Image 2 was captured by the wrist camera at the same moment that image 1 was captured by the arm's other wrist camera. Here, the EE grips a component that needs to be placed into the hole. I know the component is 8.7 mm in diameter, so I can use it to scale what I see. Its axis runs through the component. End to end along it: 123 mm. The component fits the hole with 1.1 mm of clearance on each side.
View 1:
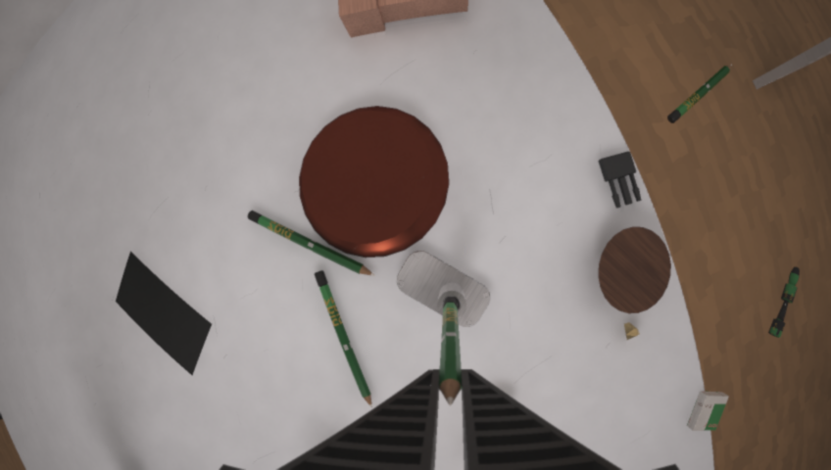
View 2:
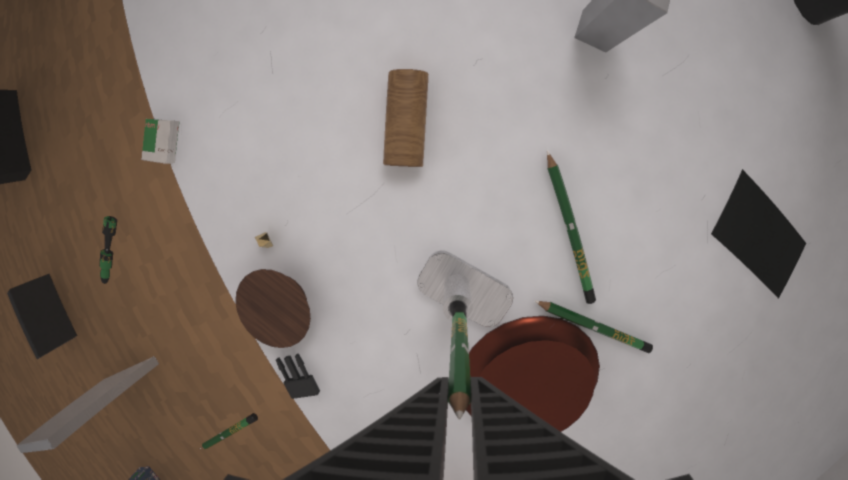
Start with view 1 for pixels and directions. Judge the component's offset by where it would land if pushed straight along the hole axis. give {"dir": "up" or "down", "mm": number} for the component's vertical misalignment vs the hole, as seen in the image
{"dir": "up", "mm": 1.7}
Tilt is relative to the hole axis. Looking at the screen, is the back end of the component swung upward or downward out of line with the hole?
downward
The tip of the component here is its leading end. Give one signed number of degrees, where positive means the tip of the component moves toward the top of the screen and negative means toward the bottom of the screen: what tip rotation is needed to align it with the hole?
-6
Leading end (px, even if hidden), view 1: (450, 302)
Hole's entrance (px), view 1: (451, 304)
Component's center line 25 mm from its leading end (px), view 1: (450, 314)
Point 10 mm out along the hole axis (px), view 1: (451, 307)
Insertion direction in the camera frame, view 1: [0.10, 0.01, 1.00]
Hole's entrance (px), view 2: (457, 308)
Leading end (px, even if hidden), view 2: (459, 312)
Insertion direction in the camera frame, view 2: [0.08, -0.21, 0.97]
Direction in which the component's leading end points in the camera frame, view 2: [0.09, -0.10, 0.99]
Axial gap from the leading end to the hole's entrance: 1.9 mm
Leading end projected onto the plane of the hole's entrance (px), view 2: (459, 311)
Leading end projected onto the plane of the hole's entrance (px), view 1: (450, 302)
